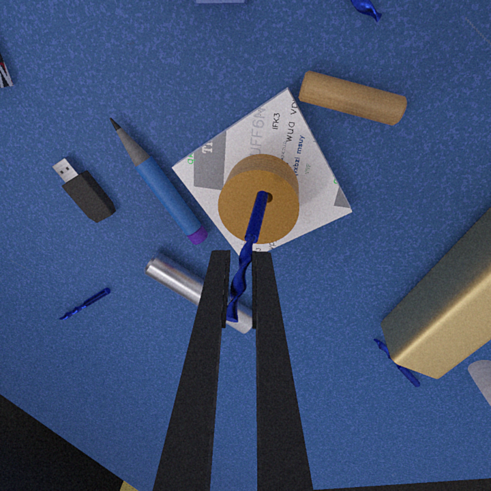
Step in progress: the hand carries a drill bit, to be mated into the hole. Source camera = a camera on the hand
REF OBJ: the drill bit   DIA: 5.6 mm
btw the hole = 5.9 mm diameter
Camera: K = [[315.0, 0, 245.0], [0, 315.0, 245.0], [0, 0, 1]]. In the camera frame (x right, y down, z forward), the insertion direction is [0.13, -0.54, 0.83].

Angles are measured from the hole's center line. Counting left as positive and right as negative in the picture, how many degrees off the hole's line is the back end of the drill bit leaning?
2°
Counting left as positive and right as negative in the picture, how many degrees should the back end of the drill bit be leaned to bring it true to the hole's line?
-2°
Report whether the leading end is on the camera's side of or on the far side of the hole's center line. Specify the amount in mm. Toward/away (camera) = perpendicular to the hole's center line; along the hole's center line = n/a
camera's side, 6 mm
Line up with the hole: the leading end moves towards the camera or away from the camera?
away
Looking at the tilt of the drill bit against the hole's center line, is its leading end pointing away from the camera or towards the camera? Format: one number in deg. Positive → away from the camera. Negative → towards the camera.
-13
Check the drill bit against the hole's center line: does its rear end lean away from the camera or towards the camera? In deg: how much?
away, 13 degrees
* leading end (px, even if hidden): (262, 194)
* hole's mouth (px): (266, 197)
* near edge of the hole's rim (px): (268, 192)
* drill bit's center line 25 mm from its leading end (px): (253, 231)
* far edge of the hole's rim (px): (265, 202)
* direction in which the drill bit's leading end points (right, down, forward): [0.20, -0.71, 0.68]
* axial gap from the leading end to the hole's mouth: 11 mm
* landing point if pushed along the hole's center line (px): (264, 185)
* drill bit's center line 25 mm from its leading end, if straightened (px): (257, 220)
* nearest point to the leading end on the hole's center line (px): (265, 207)
